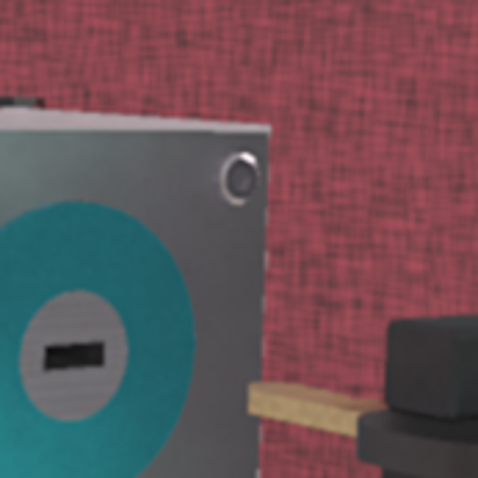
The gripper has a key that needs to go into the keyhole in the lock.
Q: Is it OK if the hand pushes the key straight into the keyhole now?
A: Yes. It's lined up and straight, so guide it straight in.
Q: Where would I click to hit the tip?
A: [257, 393]
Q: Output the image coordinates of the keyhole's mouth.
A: [74, 355]
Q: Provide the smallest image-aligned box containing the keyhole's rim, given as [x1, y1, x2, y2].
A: [42, 340, 105, 371]
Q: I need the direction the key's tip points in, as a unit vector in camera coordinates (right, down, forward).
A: [-0.63, -0.08, 0.77]
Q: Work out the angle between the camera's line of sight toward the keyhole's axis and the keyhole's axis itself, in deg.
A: 36
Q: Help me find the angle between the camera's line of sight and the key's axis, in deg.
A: 41
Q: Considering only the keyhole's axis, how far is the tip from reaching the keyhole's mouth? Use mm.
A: 28.3 mm
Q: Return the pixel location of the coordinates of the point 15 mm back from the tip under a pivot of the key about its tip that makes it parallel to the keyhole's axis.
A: [370, 417]
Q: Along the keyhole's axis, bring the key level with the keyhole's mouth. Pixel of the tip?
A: [76, 355]
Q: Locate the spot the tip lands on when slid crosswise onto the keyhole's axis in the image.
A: [255, 394]
